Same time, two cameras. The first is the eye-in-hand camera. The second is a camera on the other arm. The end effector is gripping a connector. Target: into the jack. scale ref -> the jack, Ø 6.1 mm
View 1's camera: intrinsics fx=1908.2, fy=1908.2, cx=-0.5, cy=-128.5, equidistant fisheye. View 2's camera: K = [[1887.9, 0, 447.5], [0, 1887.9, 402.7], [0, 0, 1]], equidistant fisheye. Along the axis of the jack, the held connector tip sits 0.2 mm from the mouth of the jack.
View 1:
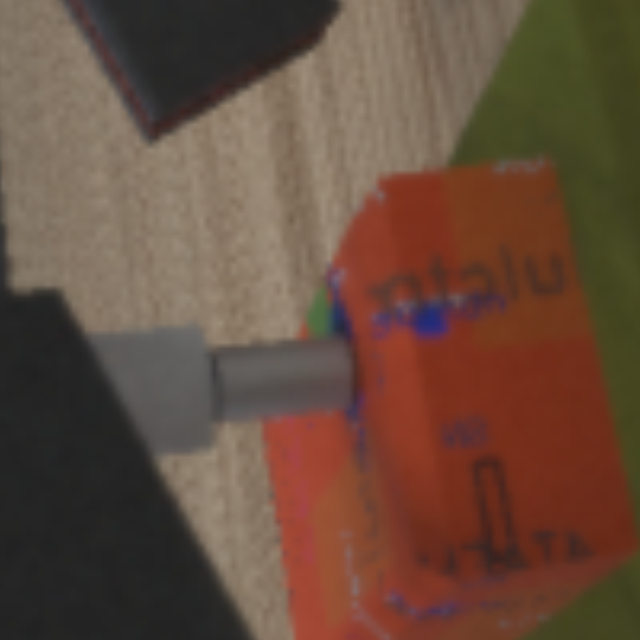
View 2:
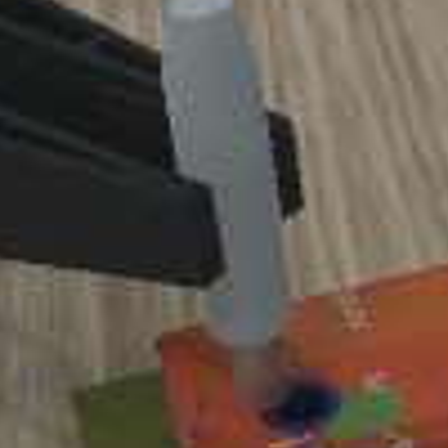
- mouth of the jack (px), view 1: (343, 359)
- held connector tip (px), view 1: (354, 370)
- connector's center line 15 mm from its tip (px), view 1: (147, 393)
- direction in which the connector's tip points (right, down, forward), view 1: [1.00, -0.07, 0.06]
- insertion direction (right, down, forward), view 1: [1.00, -0.07, 0.06]
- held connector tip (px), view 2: (265, 400)
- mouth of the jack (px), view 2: (300, 405)
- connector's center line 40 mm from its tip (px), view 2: (210, 71)
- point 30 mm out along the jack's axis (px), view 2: (263, 164)
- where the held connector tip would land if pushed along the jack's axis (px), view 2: (265, 401)
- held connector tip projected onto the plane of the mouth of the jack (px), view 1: (356, 370)

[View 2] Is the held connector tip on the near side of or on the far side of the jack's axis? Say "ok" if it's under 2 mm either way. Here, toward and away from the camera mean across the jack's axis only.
ok

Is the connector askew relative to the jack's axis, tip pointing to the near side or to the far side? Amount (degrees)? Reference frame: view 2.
0°

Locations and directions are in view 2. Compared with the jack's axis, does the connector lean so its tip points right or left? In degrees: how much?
0°

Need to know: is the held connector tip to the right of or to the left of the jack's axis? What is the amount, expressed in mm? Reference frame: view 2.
left, 3.5 mm

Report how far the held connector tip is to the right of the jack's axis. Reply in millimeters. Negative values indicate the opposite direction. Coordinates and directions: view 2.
-3.5

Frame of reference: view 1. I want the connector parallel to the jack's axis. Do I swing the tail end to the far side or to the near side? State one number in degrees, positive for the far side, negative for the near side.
0
